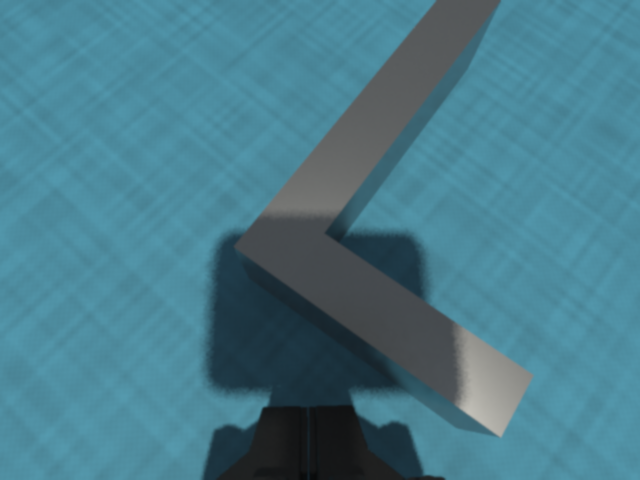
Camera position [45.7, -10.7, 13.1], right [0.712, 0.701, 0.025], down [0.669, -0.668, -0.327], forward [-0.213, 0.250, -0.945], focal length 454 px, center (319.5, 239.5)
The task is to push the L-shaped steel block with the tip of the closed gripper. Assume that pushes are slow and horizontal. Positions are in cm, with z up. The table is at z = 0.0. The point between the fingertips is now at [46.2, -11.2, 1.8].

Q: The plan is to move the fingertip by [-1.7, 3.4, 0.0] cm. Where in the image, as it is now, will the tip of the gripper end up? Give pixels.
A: [354, 278]

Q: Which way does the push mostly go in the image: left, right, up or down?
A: up

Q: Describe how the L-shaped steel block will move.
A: It slides along with almost no turn.
